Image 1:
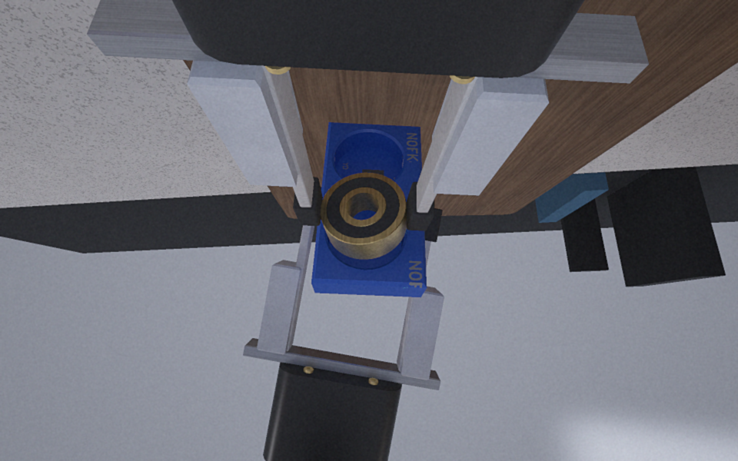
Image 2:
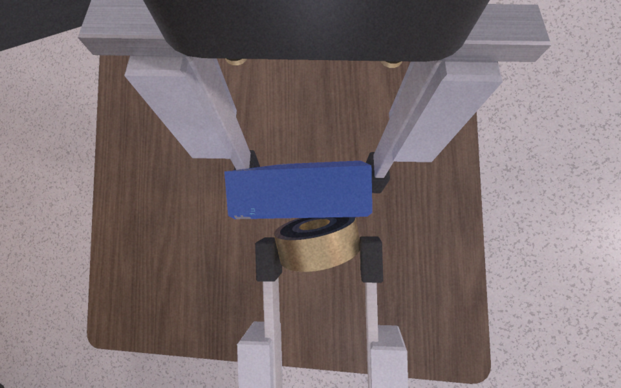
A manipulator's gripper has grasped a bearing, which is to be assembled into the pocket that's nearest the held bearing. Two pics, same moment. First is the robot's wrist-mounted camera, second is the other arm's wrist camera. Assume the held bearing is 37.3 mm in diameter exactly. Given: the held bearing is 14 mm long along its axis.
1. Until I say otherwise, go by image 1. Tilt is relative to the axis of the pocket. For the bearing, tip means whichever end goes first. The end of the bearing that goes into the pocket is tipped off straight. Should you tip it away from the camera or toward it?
away
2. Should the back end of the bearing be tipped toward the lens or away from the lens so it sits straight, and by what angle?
Toward the lens, 4°
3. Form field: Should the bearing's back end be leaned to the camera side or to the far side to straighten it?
The back end should be leaned 4° to the camera side.
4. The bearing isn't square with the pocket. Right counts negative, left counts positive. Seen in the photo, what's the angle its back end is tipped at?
9°
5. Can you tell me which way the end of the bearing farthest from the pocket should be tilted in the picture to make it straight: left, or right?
Right
